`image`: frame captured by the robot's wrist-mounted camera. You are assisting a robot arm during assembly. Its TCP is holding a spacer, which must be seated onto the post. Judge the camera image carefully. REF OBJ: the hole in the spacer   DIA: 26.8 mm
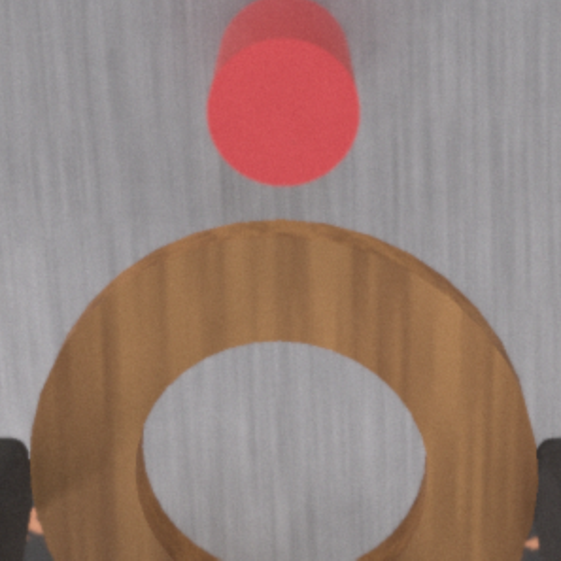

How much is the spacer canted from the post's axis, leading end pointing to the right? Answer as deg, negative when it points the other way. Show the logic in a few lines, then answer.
Leading end at (283, 449)
10 mm back along its center line: (277, 512)
If it were straight, that would be at (283, 511)
The difference has a component of 5.2 px to the left
At about 11.52 px/mm, that's 5.2 / 11.52 = 0.5 mm
Its tail end leans asin(0.5 / 10) = 3° that way, so its leading end points to the right
=> 3
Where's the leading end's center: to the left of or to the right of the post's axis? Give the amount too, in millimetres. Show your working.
Leading end at (283, 449), post at (283, 113)
Gap along the axis ≈ 69.8 mm
Pushed straight on, it lands at (285, 195)
Its miss has a component of 3.1 px to the right
Scale that way ≈ 6.8 px/mm
Offset = 3.1 / 6.8 = 0.5 mm
=> 0.5 mm right
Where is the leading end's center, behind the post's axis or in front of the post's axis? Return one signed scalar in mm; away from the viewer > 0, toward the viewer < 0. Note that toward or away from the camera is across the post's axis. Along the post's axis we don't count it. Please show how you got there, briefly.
Leading end at (283, 449), post at (283, 113)
Gap along the axis ≈ 69.8 mm
Pushed straight on, it lands at (285, 195)
Its miss has a component of 81.9 px away from the viewer
Scale that way ≈ 6.51 px/mm
Offset = 81.9 / 6.51 = 12.6 mm
=> 12.6
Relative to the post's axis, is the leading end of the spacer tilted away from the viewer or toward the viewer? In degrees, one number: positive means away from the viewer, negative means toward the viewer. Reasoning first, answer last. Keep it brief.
If it were straight, the spacer would be seen about 31° from end-on
It's seen about 31° from end-on
Its tail end leans 31 - 31 = 0°
=> 0
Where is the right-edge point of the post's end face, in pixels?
(360, 114)
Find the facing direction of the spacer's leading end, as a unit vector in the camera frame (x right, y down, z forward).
[0.05, -0.21, 0.98]
